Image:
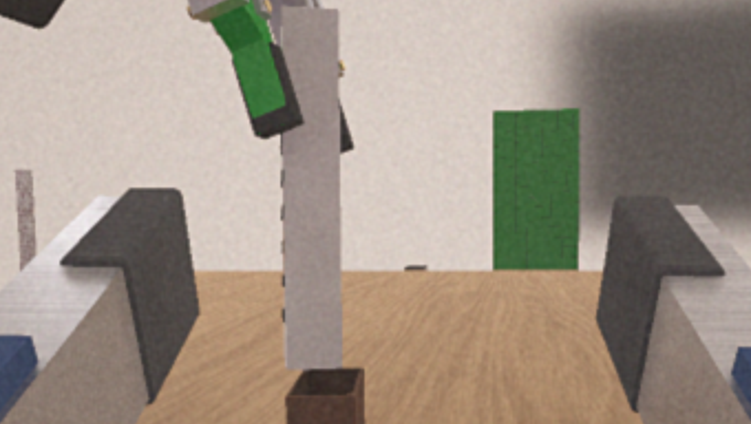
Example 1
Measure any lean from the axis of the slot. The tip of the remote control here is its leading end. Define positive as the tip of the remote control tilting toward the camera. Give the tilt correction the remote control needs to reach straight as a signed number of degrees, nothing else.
-4

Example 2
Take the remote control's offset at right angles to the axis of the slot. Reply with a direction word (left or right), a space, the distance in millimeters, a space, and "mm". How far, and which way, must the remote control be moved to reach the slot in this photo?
right 5.6 mm

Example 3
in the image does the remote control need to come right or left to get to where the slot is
right
